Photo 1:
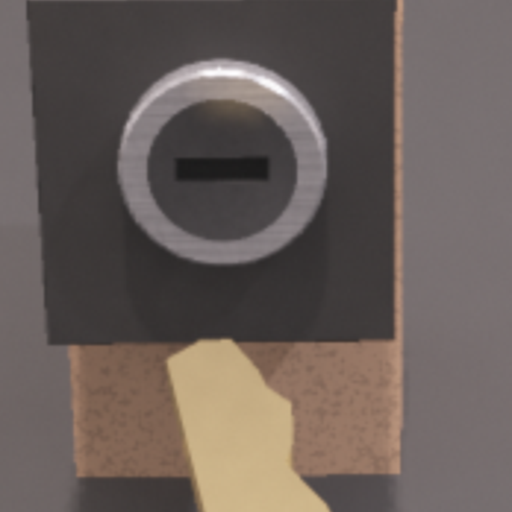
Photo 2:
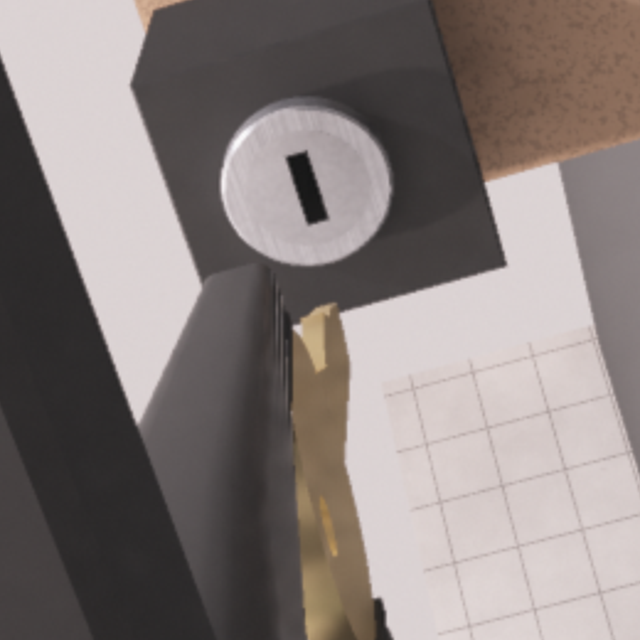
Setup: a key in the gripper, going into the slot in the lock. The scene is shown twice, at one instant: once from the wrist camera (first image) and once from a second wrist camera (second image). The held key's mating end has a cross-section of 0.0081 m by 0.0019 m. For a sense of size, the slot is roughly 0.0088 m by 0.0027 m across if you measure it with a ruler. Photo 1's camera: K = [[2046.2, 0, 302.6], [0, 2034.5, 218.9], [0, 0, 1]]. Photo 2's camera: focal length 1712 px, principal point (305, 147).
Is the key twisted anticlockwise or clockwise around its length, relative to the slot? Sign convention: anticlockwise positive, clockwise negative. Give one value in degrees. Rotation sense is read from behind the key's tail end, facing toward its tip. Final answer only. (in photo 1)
-0.7
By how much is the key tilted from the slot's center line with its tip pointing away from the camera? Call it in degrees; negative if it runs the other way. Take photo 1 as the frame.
1.1
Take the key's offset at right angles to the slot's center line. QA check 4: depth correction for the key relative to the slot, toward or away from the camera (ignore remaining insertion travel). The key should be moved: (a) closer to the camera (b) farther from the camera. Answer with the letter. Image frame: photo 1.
a
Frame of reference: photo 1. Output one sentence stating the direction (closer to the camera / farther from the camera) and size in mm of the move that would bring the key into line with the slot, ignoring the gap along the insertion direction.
Move it 2.3 mm closer to the camera.
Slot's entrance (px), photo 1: (222, 170)
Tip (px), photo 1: (215, 351)
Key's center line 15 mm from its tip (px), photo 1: (241, 436)
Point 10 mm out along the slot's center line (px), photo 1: (217, 206)
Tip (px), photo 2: (329, 317)
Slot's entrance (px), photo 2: (307, 188)
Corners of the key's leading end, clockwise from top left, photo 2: (316, 308), (336, 302), (343, 326), (323, 332)
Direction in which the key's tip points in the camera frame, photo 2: [0.05, -0.19, 0.98]
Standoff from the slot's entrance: 36.6 mm
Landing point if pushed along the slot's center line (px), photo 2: (325, 176)
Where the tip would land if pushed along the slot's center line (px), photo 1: (231, 194)
